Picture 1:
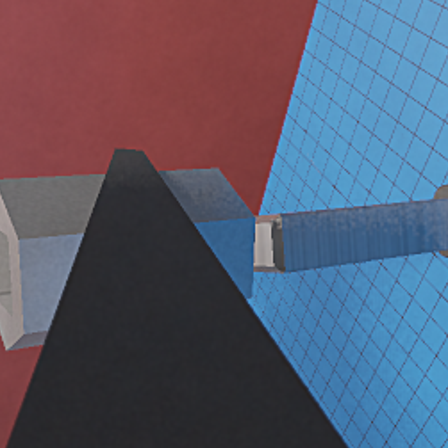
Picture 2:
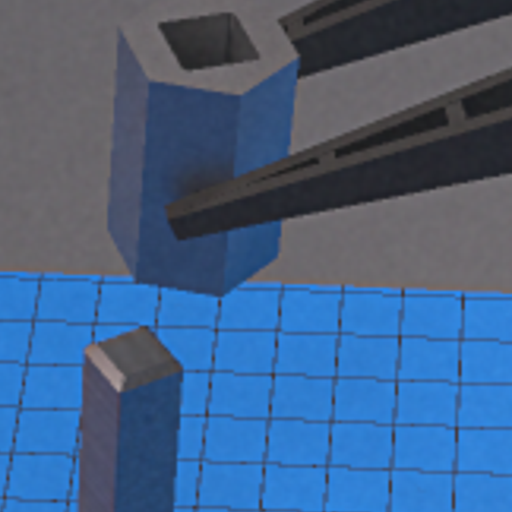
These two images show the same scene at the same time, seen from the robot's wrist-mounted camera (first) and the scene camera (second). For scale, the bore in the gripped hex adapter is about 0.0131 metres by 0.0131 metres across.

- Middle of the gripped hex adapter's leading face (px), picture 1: (217, 244)
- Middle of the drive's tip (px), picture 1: (259, 244)
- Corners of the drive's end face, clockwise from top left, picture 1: (244, 221), (272, 220), (275, 269), (248, 267)
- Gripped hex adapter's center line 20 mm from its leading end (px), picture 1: (120, 254)
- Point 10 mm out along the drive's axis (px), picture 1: (220, 249)
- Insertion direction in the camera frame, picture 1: [0.90, -0.12, 0.43]
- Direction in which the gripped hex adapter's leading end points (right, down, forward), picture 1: [0.89, -0.12, 0.44]
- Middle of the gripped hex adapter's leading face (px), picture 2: (192, 244)
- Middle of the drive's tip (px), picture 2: (133, 351)
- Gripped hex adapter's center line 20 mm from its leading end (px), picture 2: (200, 148)
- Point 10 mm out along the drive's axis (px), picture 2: (136, 306)
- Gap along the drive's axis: 17 mm
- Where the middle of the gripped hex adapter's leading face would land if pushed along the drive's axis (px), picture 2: (187, 323)
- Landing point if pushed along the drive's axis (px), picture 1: (291, 235)
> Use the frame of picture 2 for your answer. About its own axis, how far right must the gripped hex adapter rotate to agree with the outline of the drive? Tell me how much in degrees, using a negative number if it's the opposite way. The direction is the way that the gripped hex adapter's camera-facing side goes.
12
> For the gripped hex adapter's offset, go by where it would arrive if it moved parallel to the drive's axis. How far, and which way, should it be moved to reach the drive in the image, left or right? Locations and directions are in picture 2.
9 mm left
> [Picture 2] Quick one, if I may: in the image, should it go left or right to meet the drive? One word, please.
left
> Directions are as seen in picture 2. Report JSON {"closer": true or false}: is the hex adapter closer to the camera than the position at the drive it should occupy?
{"closer": false}
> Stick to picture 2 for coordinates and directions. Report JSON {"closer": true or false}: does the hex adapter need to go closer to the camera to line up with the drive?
{"closer": true}
